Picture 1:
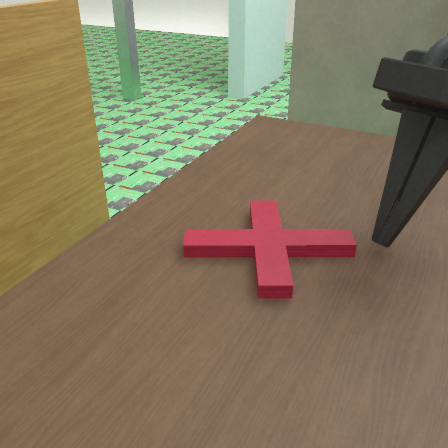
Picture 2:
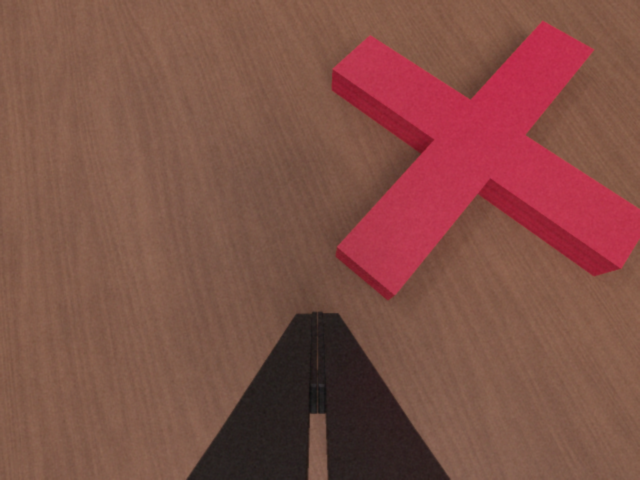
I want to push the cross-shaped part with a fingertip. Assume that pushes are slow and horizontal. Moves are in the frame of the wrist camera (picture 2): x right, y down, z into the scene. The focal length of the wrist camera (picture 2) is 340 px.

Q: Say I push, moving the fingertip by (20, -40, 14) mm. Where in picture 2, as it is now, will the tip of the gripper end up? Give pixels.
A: (368, 213)

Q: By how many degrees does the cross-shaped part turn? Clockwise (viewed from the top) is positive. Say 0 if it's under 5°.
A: 7
